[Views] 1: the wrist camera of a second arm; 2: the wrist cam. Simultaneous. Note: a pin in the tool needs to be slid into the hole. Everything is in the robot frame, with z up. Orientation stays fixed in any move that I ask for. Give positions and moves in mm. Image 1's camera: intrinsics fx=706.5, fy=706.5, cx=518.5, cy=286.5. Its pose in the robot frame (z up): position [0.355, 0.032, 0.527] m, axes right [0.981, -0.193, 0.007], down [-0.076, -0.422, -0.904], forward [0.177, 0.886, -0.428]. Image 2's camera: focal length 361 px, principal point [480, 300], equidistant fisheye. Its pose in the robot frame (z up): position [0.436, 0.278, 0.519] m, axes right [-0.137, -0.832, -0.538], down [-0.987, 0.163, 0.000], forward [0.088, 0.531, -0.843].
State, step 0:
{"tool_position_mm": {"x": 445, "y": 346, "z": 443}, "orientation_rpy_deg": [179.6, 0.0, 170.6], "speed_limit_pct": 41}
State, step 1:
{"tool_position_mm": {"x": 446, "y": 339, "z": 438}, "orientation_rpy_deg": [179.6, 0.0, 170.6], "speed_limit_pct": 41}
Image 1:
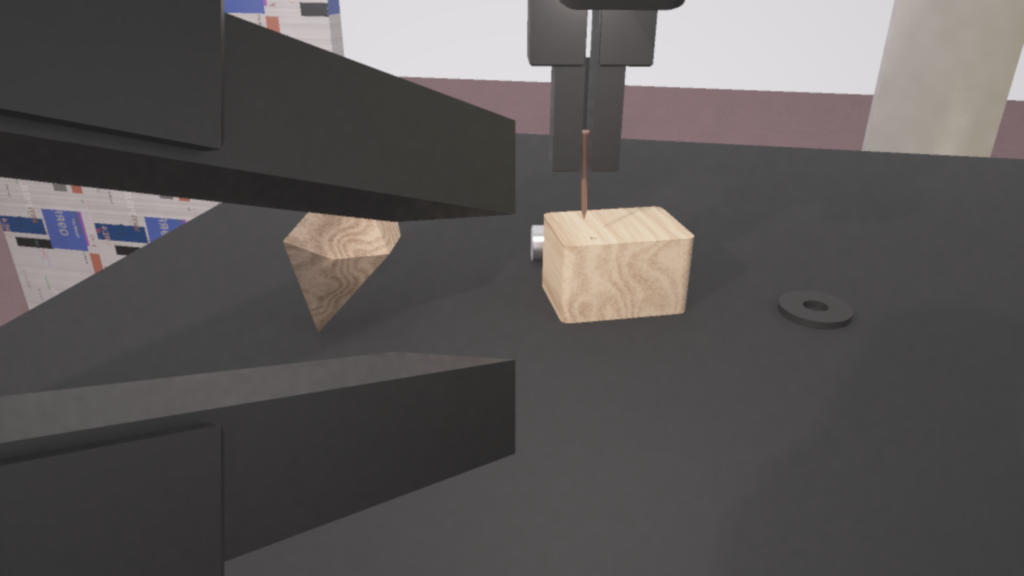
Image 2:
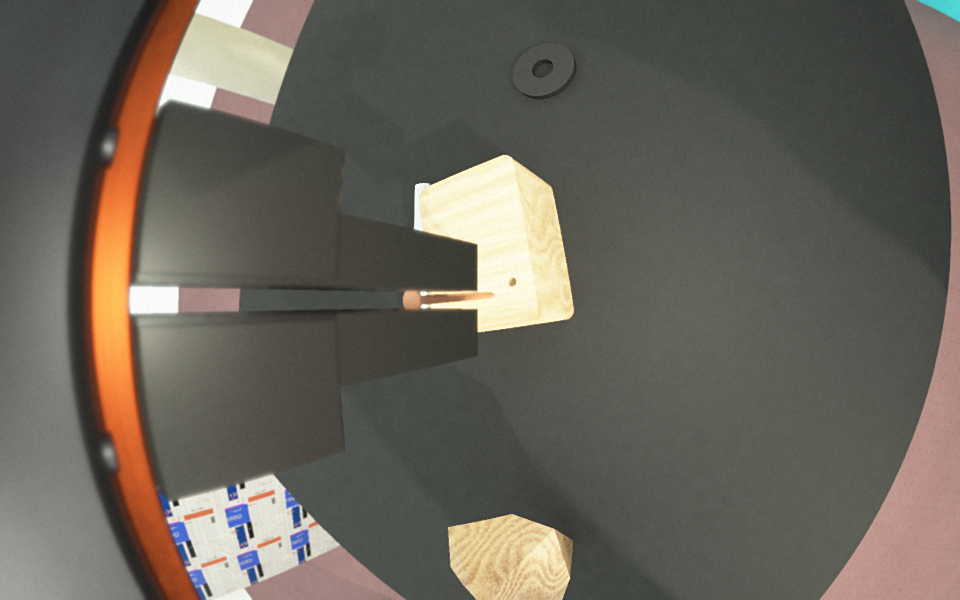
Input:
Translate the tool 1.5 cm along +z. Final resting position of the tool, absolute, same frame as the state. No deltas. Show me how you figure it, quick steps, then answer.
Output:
Now at {"x": 446, "y": 339, "z": 438}
Move by {"x": 0, "y": 0, "z": 15}
x: 446 + 0 = 446
y: 339 + 0 = 339
z: 438 + 15 = 453
Final answer: {"x": 446, "y": 339, "z": 453}
